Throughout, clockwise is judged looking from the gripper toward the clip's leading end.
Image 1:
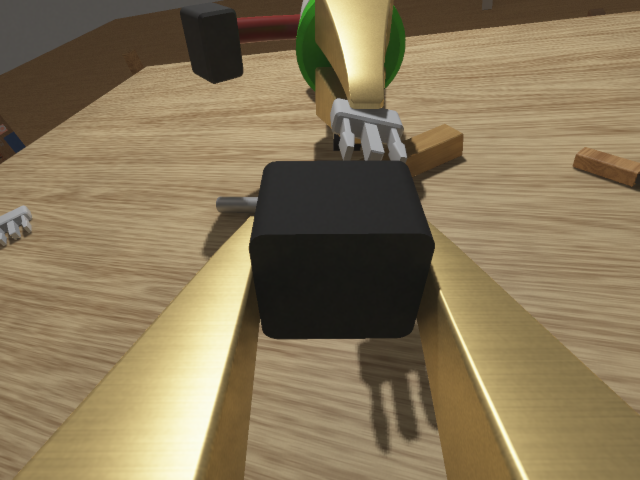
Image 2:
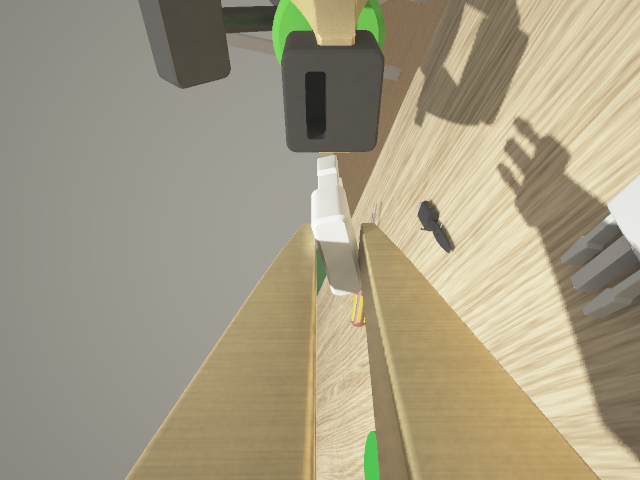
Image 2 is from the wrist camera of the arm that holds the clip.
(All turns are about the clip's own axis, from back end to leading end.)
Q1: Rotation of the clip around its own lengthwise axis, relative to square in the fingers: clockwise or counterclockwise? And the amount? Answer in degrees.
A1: Counterclockwise, 13°
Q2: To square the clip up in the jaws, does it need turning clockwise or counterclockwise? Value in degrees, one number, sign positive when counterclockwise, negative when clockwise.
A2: -13
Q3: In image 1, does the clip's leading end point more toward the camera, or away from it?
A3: Toward
